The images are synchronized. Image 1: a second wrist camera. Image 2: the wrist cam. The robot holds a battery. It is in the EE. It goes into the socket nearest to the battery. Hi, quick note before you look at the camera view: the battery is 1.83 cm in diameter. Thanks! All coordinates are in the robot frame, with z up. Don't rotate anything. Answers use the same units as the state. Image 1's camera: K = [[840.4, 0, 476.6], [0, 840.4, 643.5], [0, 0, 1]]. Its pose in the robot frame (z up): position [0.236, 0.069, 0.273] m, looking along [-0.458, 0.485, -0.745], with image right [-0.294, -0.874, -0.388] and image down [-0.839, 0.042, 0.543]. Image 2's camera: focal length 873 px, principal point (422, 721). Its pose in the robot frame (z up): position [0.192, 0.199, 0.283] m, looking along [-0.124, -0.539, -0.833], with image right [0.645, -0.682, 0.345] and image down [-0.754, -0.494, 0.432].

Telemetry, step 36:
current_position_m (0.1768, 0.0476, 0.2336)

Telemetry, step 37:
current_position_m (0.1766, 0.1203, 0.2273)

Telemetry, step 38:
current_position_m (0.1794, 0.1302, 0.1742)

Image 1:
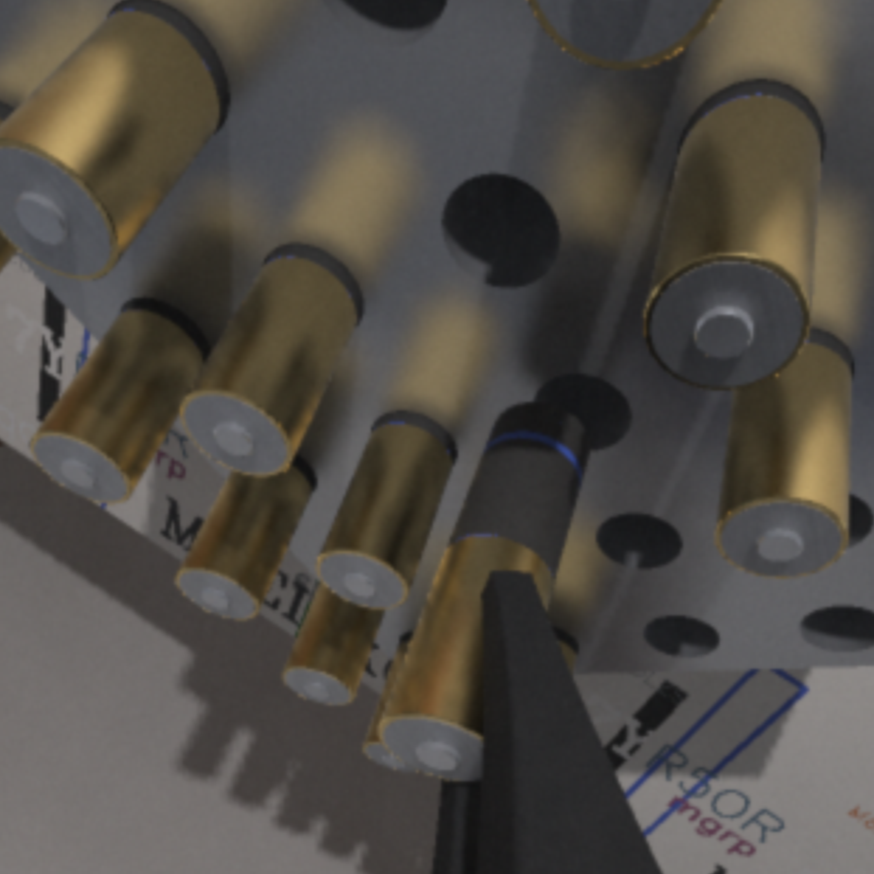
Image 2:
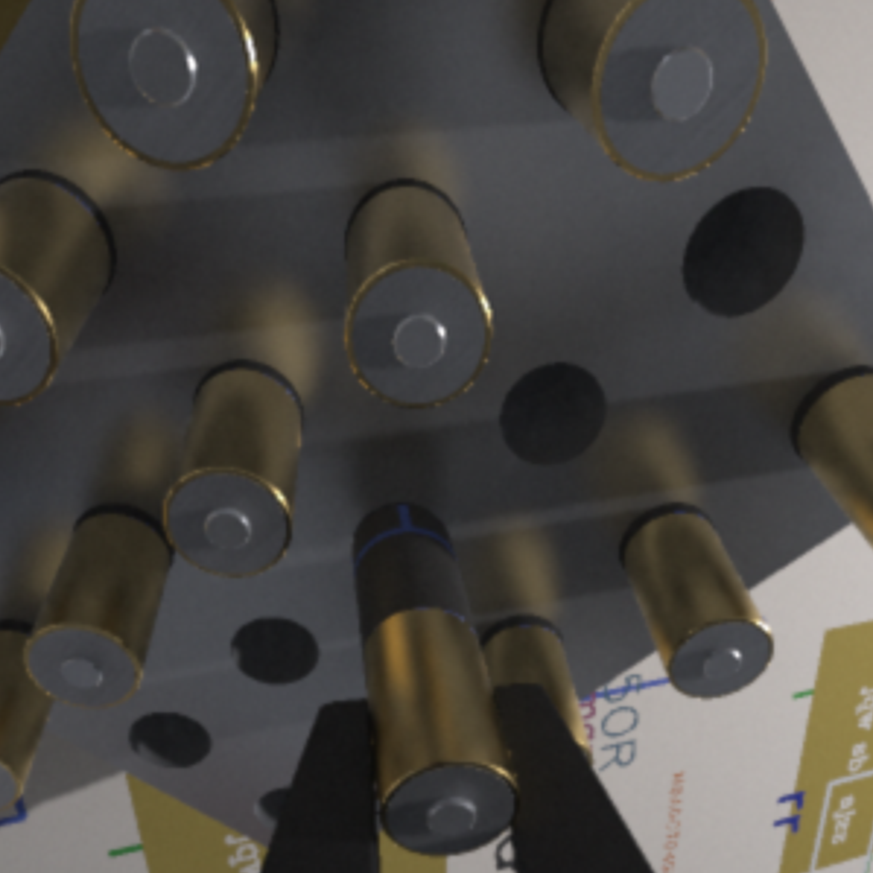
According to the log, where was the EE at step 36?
(0.1768, 0.0476, 0.2336)

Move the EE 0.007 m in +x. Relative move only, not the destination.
(0.0070, 0.0000, 0.0000)

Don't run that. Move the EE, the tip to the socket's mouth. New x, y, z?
(0.1799, 0.1258, 0.1631)
